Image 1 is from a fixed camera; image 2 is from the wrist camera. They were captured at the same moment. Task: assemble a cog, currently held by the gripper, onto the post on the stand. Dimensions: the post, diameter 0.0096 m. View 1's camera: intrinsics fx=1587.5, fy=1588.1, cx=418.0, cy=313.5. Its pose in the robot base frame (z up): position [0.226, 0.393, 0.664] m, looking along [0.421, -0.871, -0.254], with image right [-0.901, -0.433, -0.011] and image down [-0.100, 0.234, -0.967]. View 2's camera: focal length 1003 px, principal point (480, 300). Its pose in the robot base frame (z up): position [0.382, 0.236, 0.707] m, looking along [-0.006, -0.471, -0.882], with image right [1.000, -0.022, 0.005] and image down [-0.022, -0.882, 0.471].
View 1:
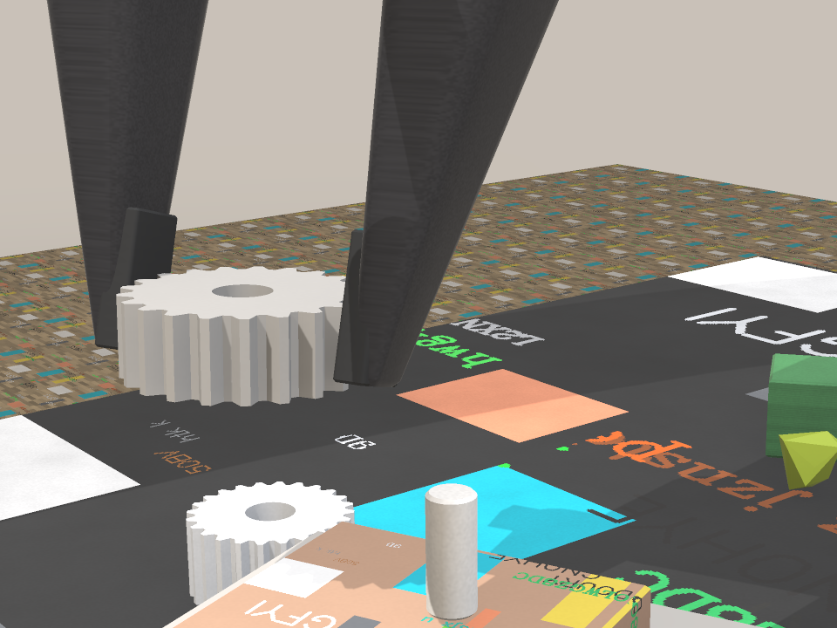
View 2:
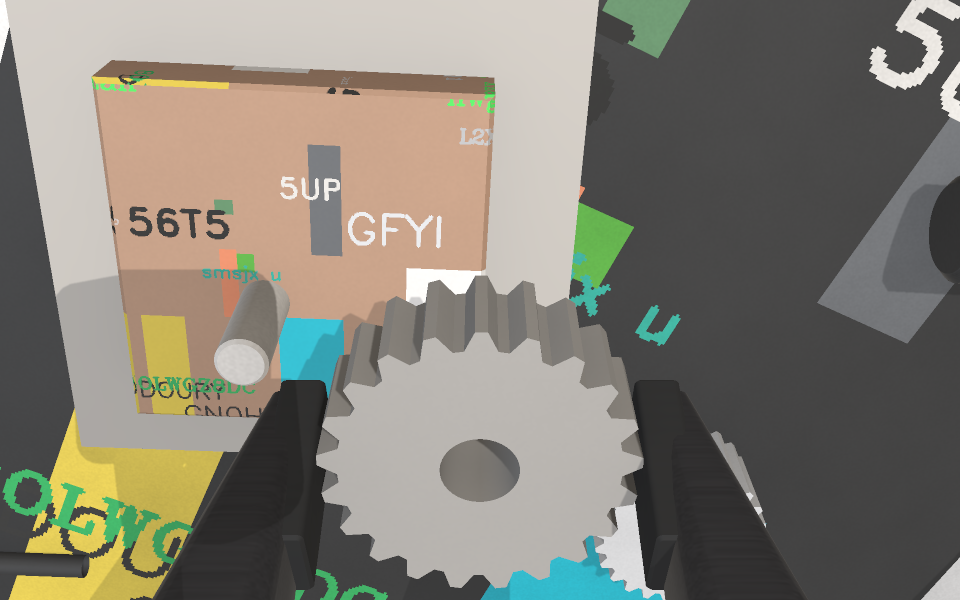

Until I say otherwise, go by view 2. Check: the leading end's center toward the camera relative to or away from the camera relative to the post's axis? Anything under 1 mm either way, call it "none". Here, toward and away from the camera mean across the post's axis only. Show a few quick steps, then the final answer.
View 2: leading end at (479, 406), post at (240, 364)
View 1: leading end at (244, 371), post at (451, 491)
Let g be the gap along the axis, d the offset away from view 2's camera, and s the offset to the right in view 2
s ≈ 39.7 mm
In view 2 it looks -6.4 mm out along the axis: 0.56 g + 0.81 d - 0.16 s = -6.4
In view 1 it looks 22.7 mm out along the axis: 0.93 g + 0.28 d + 0.22 s = 22.7
Solving: g = 19.0 mm, d = -13.2 mm
Final answer: Toward

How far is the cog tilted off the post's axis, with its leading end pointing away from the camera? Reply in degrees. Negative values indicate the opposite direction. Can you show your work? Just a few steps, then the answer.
Leading end at (479, 406)
10 mm back along its center line: (479, 446)
If it were straight, that would be at (480, 444)
The difference has a component of 2.0 px away from the camera
At about 5.6 px/mm, that's 2.0 / 5.6 = 0.4 mm
Its back end leans asin(0.4 / 10) = 2° that way, so its leading end points toward the camera
Final answer: -2

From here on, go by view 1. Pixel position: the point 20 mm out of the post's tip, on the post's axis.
(450, 387)

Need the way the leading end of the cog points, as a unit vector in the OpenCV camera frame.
[-0.01, 0.97, 0.23]

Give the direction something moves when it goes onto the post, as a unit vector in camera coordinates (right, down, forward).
[0.01, 0.97, 0.25]

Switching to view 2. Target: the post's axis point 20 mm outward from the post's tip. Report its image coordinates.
(214, 431)

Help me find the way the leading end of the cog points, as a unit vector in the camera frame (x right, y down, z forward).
[0.00, -0.50, 0.87]

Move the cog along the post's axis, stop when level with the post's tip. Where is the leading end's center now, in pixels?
(479, 345)

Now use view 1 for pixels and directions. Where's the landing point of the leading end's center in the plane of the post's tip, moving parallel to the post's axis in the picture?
(247, 464)

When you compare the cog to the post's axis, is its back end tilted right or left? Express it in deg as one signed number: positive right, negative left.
+1

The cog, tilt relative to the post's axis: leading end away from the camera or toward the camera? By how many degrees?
Toward, 2 degrees

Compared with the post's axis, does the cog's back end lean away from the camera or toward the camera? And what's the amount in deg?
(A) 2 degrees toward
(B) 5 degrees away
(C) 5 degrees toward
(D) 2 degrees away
D
